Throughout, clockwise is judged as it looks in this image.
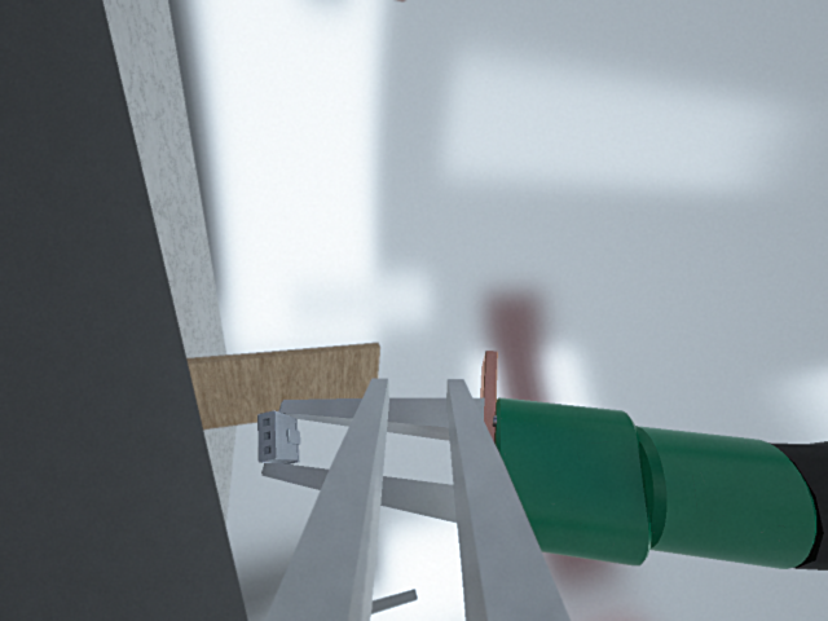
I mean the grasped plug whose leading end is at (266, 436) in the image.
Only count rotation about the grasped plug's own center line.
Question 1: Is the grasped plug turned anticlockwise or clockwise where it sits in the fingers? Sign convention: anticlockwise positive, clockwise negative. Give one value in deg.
17.5
